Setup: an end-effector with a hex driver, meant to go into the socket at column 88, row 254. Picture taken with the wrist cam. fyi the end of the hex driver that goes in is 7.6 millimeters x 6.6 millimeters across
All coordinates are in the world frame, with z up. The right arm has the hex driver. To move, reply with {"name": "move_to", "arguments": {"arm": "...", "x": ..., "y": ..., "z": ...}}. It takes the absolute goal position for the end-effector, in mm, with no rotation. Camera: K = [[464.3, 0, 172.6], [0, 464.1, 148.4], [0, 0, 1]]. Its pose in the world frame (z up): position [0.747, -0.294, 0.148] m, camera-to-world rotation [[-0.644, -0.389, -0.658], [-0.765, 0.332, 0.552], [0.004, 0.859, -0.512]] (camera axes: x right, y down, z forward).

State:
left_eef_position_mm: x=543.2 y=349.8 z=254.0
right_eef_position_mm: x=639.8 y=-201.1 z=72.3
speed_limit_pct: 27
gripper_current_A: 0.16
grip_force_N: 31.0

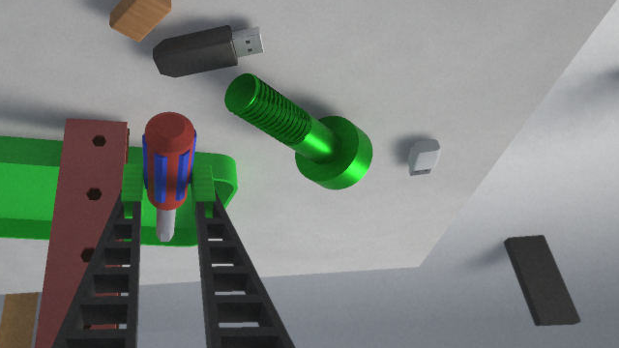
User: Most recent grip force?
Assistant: 31.0 N

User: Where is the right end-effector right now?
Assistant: x=639.8 y=-201.1 z=72.3
